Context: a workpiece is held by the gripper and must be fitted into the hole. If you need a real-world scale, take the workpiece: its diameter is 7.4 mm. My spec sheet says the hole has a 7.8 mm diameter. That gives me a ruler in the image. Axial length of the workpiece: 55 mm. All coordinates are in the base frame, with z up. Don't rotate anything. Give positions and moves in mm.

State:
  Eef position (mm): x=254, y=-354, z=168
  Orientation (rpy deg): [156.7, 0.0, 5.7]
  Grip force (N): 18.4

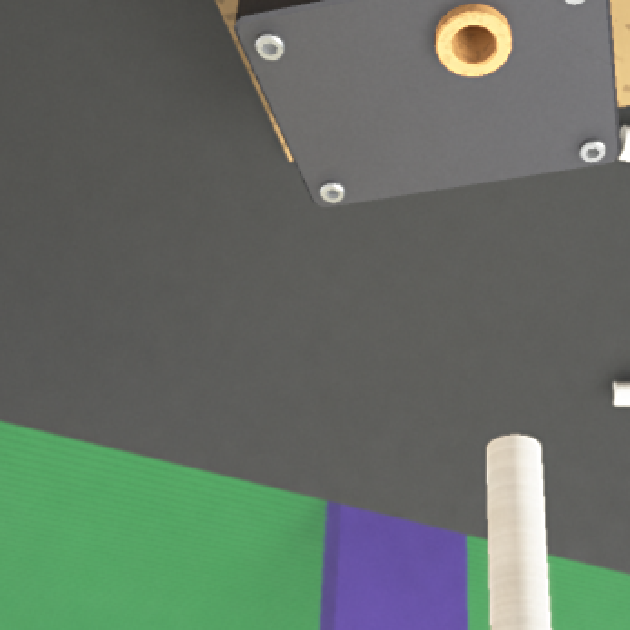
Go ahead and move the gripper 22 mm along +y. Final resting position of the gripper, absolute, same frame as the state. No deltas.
x=254, y=-332, z=168
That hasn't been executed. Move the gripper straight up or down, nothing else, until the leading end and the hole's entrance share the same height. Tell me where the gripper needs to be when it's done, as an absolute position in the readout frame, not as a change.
x=254, y=-354, z=89
